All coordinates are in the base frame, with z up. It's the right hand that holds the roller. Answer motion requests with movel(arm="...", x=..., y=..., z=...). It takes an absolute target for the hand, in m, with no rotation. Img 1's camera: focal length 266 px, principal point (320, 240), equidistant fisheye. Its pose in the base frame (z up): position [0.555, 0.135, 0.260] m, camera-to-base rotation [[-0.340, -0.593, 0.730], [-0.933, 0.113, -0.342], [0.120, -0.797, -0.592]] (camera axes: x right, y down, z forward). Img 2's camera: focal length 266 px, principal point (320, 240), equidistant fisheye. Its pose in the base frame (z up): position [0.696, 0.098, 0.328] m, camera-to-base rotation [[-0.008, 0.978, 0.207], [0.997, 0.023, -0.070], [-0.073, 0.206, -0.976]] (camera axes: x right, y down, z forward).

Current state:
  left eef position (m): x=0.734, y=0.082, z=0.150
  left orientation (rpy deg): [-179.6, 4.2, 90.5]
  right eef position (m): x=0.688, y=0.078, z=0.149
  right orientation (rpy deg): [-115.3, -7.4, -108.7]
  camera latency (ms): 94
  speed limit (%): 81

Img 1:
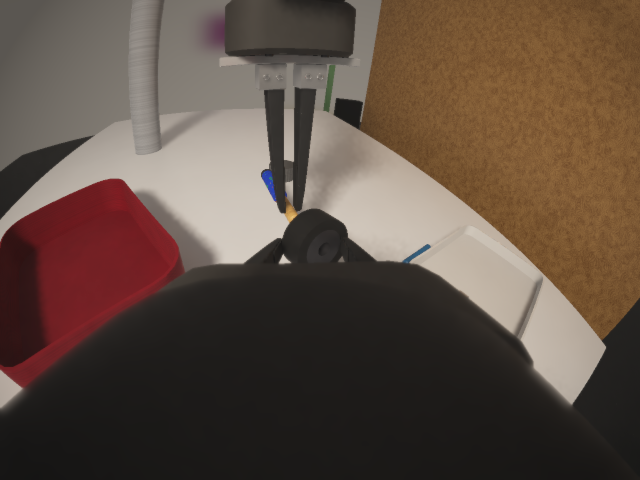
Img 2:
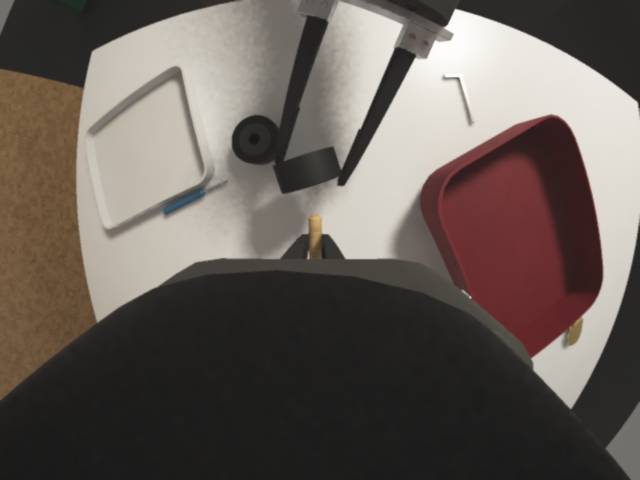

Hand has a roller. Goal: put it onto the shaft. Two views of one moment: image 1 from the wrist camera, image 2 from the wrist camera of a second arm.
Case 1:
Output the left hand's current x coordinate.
0.734 m

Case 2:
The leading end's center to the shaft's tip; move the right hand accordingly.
movel(arm="right", x=0.709, y=0.080, z=0.148)

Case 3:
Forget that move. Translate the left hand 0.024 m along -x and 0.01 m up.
movel(arm="left", x=0.710, y=0.082, z=0.160)
